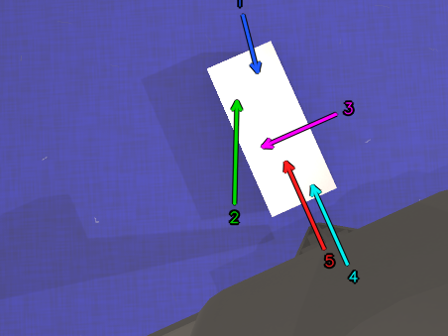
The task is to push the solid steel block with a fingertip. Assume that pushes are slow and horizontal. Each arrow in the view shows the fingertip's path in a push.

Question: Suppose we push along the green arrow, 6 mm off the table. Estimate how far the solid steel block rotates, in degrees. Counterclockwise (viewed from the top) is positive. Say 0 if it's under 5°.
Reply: -12
